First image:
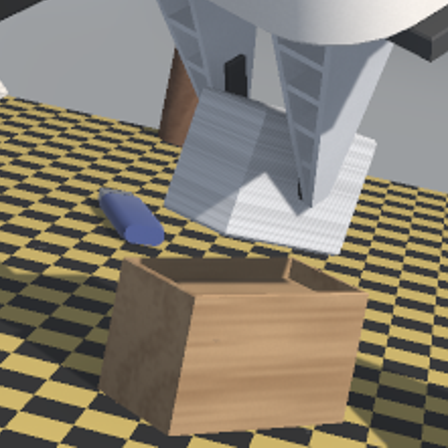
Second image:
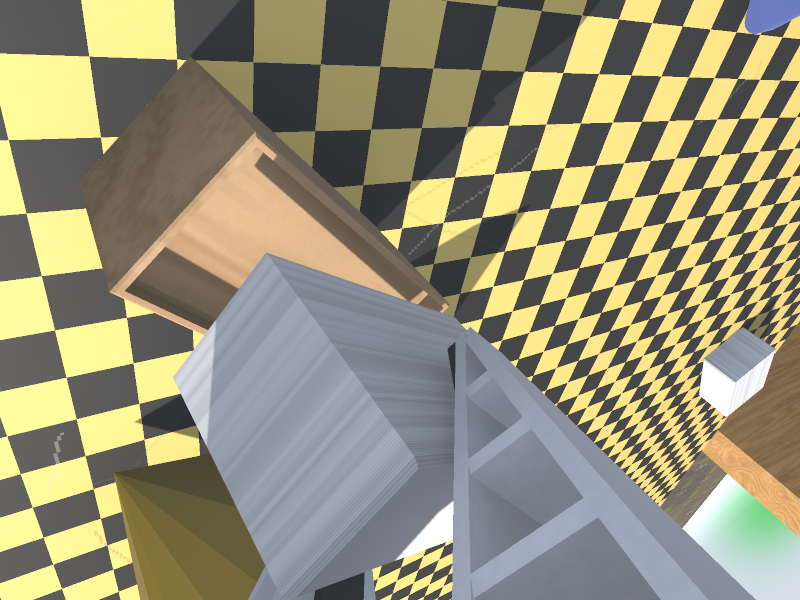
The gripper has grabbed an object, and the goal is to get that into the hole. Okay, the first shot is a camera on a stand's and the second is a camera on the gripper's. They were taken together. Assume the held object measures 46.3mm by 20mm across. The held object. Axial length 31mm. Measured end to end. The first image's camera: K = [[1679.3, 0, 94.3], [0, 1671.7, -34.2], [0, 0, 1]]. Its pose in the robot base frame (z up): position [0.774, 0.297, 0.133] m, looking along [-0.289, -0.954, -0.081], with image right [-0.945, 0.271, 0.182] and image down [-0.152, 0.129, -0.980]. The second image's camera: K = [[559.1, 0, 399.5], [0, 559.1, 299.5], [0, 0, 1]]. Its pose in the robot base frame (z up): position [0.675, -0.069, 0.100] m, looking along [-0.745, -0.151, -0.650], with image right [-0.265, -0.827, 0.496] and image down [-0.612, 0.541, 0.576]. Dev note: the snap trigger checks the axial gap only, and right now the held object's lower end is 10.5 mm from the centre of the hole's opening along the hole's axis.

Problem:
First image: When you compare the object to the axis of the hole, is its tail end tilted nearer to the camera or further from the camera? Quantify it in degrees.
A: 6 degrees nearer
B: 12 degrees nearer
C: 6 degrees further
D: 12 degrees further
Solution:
C
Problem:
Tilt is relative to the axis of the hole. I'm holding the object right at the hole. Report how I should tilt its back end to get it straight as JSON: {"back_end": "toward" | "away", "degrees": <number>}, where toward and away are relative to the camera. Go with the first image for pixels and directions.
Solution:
{"back_end": "toward", "degrees": 6}
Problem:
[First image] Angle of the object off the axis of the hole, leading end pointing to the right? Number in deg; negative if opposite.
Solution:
-8
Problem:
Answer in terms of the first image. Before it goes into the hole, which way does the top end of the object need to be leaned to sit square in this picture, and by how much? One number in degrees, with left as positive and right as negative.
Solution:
8°
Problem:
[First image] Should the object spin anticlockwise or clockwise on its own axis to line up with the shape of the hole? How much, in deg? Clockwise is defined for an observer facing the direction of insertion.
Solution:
clockwise, 10 degrees
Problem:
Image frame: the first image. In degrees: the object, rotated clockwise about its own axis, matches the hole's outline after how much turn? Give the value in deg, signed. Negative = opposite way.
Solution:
10
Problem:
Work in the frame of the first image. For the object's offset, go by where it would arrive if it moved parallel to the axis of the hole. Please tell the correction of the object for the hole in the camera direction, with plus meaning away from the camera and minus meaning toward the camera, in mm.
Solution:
+1 mm
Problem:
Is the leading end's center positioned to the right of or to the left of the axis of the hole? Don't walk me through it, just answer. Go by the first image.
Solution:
left
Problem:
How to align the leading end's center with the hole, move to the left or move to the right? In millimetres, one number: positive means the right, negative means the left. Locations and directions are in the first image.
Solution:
1
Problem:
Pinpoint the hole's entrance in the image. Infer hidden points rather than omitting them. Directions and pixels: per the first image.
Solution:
[247, 275]
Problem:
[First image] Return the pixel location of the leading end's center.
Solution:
[252, 233]
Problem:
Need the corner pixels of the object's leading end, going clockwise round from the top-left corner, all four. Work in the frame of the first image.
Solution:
[166, 208], [277, 230], [333, 256], [223, 235]
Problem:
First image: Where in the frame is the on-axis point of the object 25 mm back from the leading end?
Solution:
[285, 135]
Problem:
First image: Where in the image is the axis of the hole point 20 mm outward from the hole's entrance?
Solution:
[263, 195]
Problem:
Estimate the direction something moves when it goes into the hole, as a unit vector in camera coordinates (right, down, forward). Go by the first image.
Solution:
[-0.18, 0.98, 0.08]
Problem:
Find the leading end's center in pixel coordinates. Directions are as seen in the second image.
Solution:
[338, 337]
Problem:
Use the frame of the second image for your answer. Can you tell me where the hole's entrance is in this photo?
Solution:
[316, 301]
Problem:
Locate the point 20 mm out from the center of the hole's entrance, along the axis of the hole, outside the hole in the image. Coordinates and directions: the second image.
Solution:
[371, 382]
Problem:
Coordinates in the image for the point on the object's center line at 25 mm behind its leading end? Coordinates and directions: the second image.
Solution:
[436, 470]
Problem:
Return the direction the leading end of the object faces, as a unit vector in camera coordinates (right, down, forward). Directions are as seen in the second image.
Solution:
[-0.56, -0.65, 0.51]
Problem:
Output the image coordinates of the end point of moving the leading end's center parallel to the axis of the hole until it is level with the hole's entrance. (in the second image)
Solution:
[311, 298]
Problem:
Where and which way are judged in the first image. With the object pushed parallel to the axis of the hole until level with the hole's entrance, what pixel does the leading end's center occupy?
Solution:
[243, 275]
